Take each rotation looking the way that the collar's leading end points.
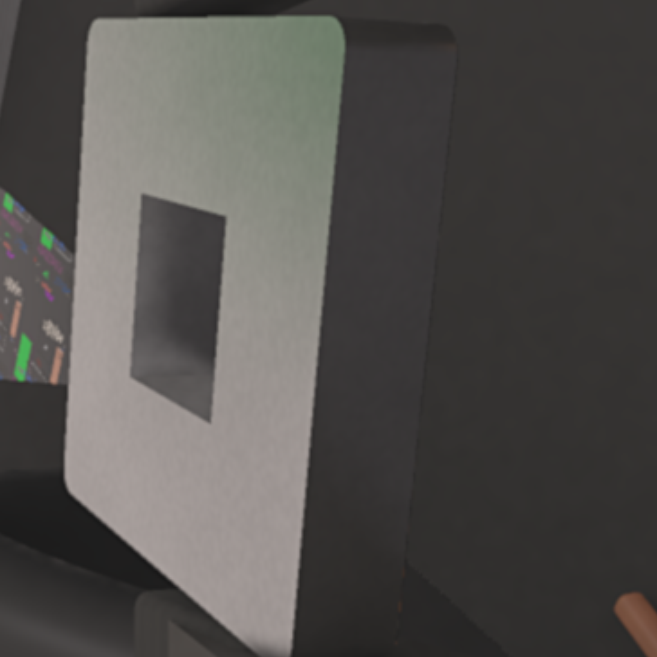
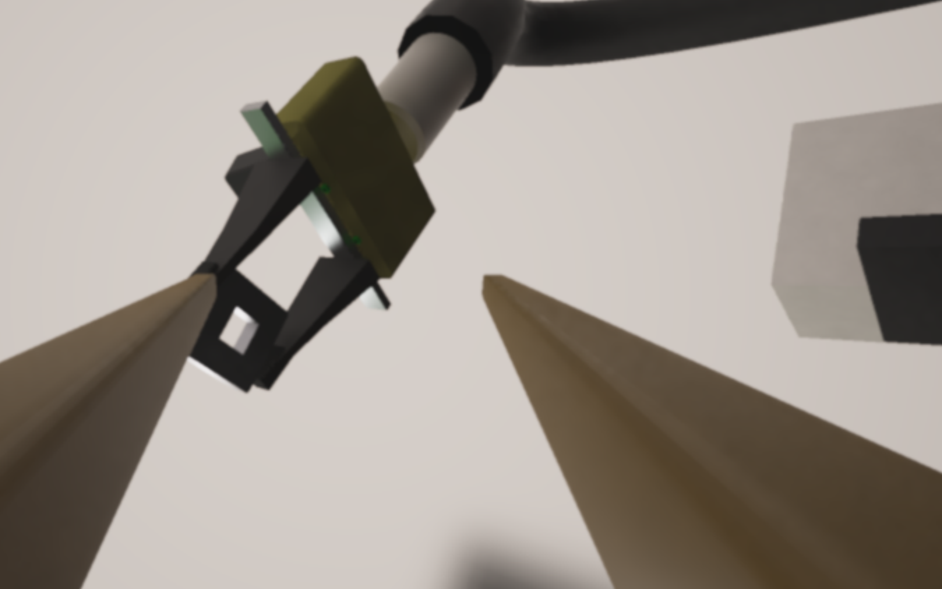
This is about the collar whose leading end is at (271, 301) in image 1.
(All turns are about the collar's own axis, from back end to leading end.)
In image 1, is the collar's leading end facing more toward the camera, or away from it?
Away

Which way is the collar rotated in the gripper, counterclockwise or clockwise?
Clockwise

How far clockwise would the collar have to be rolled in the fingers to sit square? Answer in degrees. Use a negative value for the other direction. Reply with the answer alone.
-12
